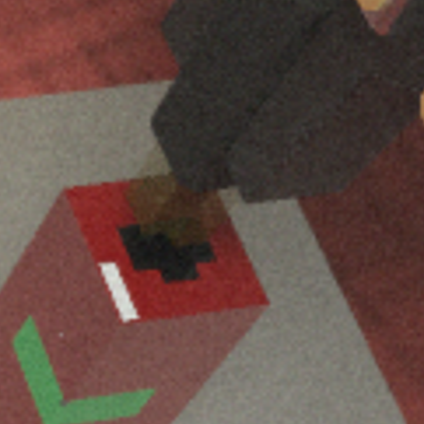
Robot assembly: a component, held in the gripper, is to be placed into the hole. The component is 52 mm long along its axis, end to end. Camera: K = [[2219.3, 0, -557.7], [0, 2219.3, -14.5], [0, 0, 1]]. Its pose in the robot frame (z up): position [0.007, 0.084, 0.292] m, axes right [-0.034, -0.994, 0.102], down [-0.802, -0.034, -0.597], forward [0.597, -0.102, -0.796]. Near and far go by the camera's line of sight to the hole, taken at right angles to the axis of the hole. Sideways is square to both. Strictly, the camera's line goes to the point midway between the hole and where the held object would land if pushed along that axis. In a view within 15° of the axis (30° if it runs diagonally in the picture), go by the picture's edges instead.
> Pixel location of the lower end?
(173,209)
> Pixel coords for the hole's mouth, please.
(166,243)
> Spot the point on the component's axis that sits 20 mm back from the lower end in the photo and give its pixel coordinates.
(229,125)
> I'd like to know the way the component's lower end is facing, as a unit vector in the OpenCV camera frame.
[-0.09, 0.60, 0.80]
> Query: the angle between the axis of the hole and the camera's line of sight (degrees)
38°
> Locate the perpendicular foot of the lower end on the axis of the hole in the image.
(175,230)
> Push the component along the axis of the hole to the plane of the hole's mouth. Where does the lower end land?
(164,222)
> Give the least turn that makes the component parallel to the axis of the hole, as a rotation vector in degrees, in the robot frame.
[1, 0, 0]
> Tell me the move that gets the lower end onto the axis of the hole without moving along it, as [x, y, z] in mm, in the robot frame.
[-3.2, 0.5, 0.0]
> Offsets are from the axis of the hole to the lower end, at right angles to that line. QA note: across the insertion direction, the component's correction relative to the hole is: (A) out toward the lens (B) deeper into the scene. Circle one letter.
A
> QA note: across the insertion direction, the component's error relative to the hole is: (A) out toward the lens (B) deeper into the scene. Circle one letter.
B
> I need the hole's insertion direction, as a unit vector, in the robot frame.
[0.00, 0.00, -1.00]
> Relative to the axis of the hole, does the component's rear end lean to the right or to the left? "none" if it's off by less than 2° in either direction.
none
